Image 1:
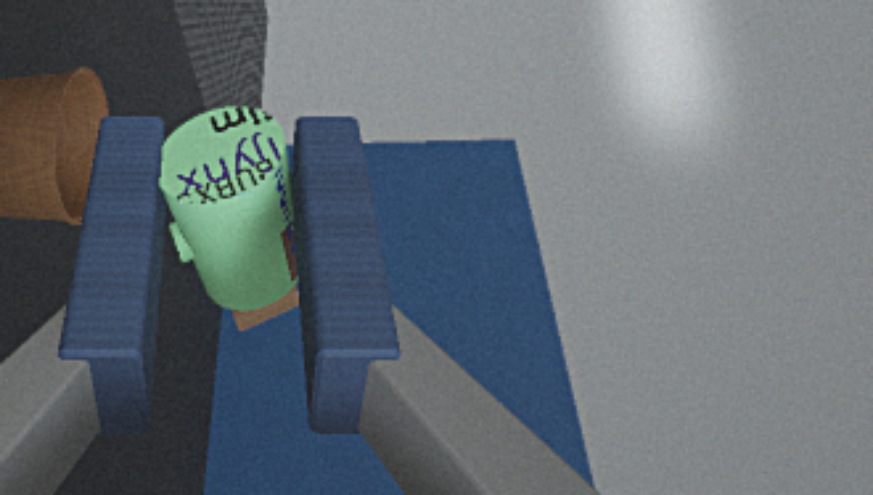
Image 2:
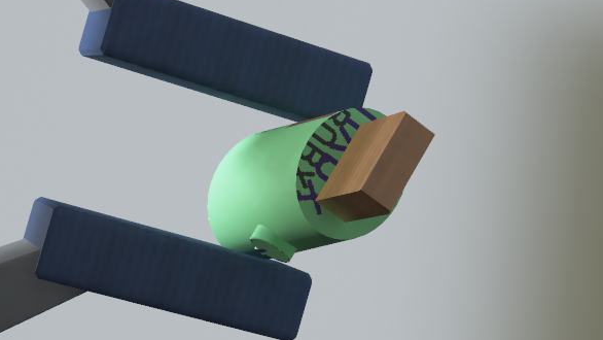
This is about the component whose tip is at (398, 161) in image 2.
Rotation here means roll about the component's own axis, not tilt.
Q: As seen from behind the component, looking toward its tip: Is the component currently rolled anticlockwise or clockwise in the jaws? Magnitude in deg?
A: 19° anticlockwise

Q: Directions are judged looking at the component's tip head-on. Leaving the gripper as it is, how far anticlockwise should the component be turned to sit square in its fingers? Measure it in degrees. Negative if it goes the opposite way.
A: 19

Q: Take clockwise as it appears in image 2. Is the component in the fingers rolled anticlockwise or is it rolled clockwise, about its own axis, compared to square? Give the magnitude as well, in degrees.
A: 19° clockwise

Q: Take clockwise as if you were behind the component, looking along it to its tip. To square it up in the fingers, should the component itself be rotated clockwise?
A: yes
